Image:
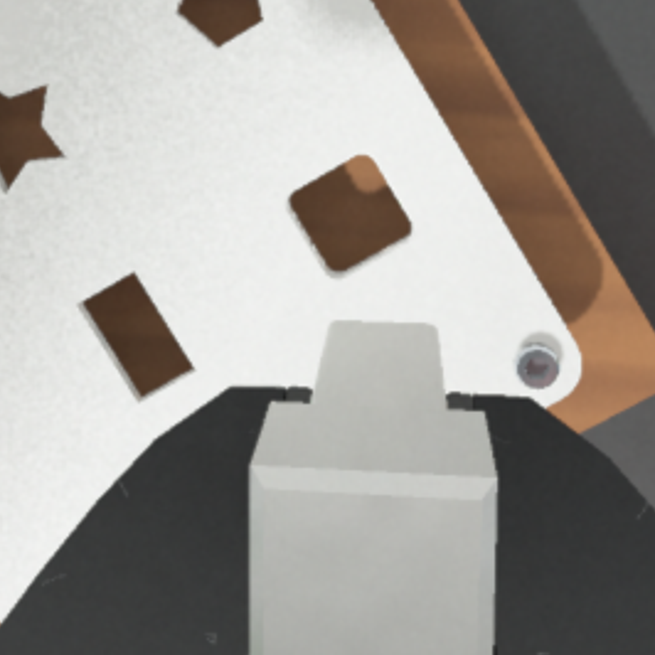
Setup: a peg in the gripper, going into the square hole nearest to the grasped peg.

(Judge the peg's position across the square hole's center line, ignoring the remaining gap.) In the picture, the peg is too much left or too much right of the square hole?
Too much right
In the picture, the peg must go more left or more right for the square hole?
More left
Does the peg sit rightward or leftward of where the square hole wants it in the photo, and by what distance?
Rightward, 5 mm
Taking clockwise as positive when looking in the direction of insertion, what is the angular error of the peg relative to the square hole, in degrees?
31.5°
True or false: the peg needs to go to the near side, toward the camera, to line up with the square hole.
True
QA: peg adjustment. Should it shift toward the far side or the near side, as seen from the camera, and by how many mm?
Near side, 8 mm
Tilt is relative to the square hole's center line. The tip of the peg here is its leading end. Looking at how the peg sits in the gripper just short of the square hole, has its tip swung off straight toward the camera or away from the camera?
Its tip has swung 2.1° away from the camera.
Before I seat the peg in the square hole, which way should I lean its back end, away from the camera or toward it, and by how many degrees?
Away from the camera, by 2.1 degrees.
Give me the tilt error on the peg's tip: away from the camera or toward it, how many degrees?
Away from the camera, 2.1°
